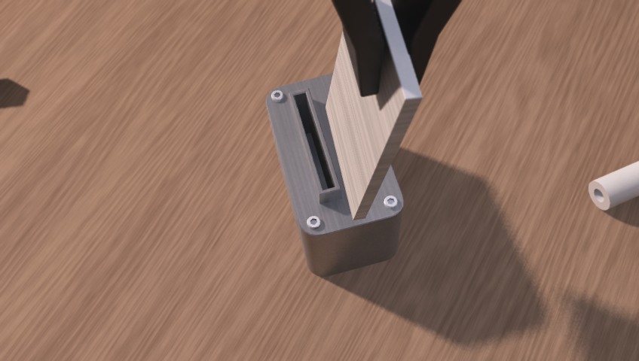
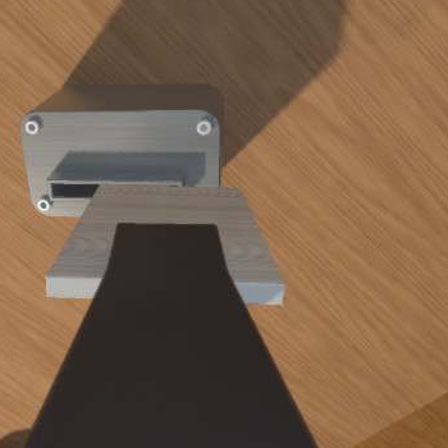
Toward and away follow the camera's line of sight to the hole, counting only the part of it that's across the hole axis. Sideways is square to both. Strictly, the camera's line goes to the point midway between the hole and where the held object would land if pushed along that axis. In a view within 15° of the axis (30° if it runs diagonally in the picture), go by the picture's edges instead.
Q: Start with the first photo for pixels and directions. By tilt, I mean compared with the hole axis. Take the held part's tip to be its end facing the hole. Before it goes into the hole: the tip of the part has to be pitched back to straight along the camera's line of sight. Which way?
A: Toward the lens
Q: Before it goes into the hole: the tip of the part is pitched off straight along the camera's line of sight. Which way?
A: Away from the lens
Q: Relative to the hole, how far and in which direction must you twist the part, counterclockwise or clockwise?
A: Twist it 2.9° counterclockwise.
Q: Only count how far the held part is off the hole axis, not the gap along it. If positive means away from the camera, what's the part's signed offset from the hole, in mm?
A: -20 mm
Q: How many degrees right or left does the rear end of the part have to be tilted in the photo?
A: 9.3° left.
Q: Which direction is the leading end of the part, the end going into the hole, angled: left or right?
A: left
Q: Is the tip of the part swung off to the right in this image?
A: No.
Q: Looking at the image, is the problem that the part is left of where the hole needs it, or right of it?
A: It's right of it.
